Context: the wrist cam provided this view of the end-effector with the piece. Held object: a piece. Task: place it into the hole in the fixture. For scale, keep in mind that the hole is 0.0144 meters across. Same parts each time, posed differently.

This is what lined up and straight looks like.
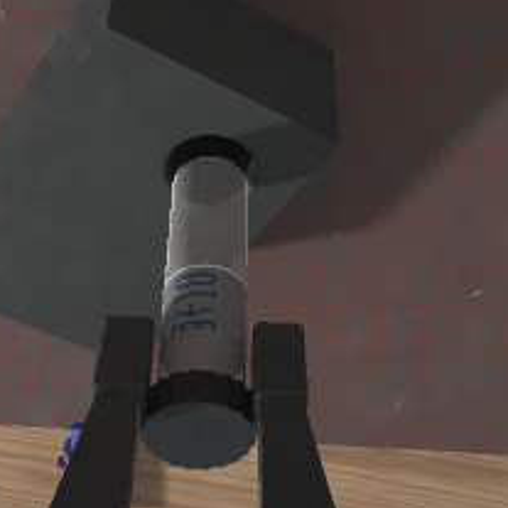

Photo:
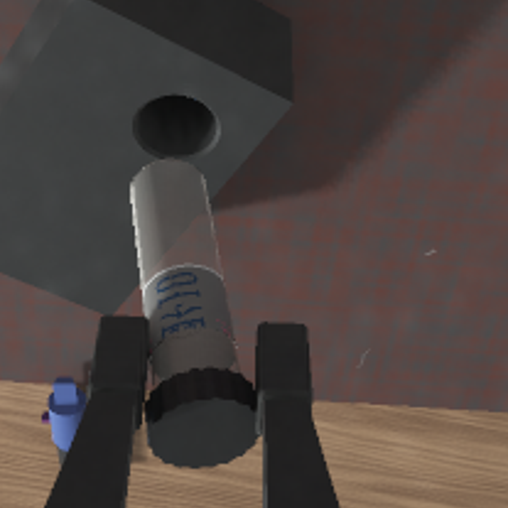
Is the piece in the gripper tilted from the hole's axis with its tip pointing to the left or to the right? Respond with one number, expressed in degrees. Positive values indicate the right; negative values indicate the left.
-9.3

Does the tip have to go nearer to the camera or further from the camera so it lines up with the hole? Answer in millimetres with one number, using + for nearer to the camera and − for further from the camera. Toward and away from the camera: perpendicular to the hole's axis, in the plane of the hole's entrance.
-5.7
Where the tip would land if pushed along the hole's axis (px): (174, 103)
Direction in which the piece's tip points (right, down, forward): [-0.16, -0.64, 0.75]
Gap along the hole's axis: 20.6 mm

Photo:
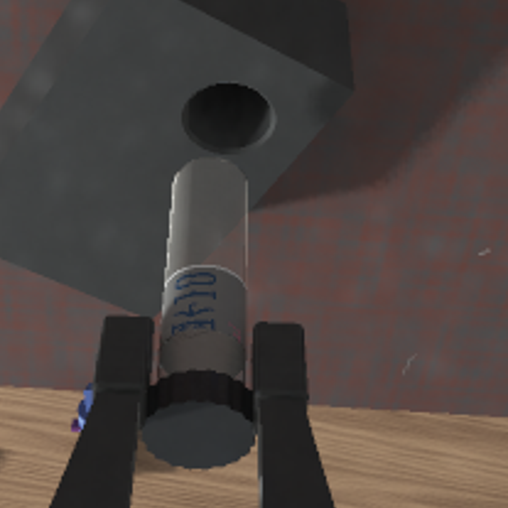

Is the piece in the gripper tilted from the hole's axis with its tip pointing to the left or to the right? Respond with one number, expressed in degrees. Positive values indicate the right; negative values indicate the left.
0.0

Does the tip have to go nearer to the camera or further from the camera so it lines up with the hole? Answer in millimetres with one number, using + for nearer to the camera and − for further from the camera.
4.0
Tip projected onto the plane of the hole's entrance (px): (213, 136)
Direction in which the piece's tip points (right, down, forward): [0.00, -0.65, 0.76]
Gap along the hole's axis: 11.4 mm

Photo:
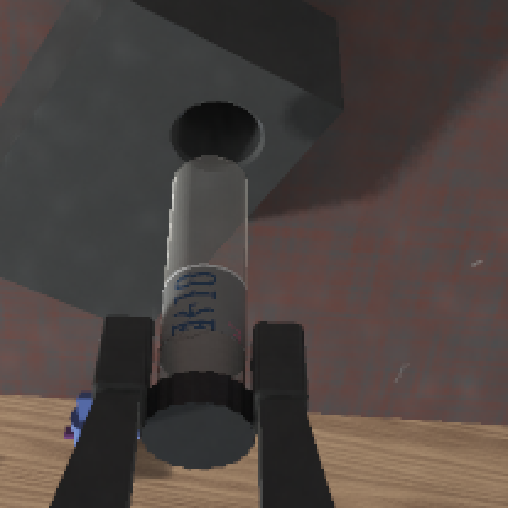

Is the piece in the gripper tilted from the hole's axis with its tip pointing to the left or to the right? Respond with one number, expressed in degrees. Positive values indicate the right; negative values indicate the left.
0.0

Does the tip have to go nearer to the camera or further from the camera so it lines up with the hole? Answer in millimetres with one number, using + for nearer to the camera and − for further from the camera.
1.4
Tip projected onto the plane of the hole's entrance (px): (212, 143)
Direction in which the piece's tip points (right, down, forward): [0.01, -0.66, 0.75]
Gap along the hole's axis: 9.1 mm

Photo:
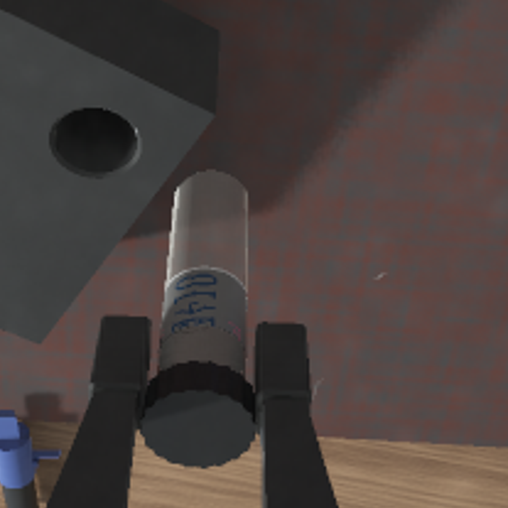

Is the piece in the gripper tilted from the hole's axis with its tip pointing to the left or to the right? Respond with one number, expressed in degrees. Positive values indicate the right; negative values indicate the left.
0.5
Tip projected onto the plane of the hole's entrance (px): (214, 151)
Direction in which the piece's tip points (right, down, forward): [0.01, -0.58, 0.82]
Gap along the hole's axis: 12.0 mm

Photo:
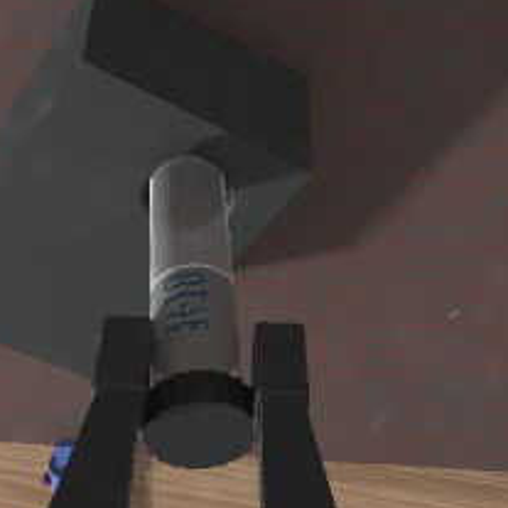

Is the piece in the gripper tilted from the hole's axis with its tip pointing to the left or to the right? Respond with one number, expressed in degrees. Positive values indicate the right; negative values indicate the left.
-4.9

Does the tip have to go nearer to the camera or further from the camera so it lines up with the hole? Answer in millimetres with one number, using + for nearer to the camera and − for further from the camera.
-6.0
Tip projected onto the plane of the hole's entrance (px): (187, 172)
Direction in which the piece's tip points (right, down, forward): [-0.08, -0.65, 0.75]
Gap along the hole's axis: 2.1 mm

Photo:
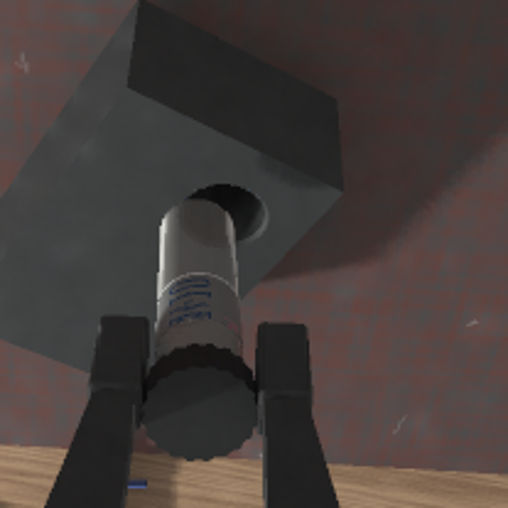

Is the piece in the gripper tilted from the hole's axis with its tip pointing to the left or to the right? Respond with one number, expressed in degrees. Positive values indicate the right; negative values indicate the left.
-2.4

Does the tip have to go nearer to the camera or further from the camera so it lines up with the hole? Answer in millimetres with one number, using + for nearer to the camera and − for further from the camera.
-5.3
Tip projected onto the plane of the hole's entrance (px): (199, 193)
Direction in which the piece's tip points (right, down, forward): [-0.05, -0.42, 0.91]
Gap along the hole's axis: 8.5 mm

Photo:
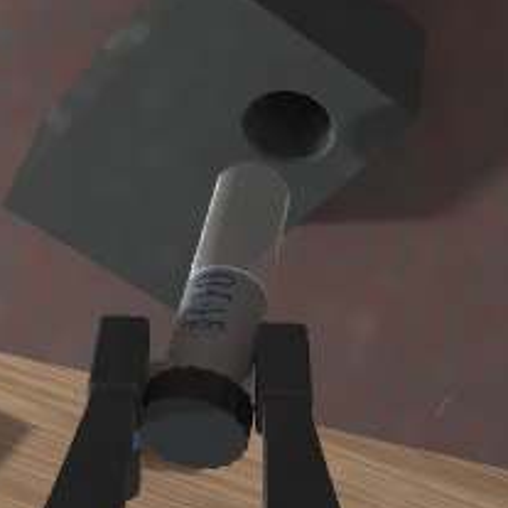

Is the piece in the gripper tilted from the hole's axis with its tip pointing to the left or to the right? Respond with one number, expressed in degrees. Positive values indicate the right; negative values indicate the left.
0.5

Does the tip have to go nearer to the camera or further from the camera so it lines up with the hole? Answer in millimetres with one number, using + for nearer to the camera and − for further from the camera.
5.7
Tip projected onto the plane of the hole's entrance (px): (263, 149)
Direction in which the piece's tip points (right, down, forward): [0.17, -0.62, 0.76]
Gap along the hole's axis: 10.0 mm
